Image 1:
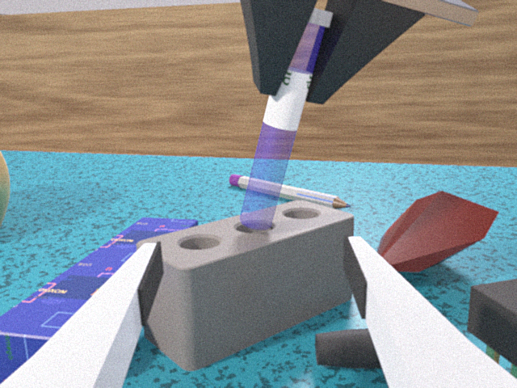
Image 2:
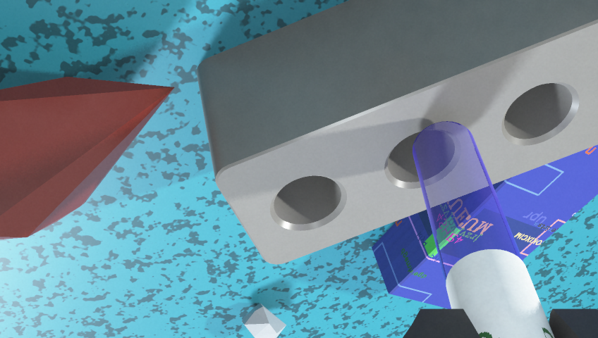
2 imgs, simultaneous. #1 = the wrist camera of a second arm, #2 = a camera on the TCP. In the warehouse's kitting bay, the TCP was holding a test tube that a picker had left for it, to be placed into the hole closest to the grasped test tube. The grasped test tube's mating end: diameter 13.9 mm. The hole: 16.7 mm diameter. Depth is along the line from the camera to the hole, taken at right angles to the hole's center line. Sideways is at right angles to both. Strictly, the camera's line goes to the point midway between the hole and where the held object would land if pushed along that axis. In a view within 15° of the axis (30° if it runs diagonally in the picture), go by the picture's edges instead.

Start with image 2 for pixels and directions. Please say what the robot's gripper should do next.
Swing the test tube's tail end 6 deg right and 15 deg to the far side, pivoting on its tip. Shift the test tube 5.5 mm left and 5.5 mm to the far side. Then push it straight in.
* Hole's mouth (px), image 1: (254, 226)
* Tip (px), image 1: (254, 223)
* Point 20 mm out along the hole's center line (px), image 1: (253, 182)
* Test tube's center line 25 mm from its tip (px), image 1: (268, 169)
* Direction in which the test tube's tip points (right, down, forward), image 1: [-0.23, 0.91, 0.34]
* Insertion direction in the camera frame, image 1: [0.02, 0.97, 0.26]
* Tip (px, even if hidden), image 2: (442, 145)
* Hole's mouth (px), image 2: (422, 160)
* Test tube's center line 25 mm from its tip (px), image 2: (464, 212)
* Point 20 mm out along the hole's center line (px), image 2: (453, 222)
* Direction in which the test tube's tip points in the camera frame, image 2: [0.00, -0.55, 0.83]
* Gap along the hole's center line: 3.7 mm
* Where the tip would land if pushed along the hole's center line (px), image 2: (437, 135)
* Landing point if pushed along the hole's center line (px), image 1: (255, 231)
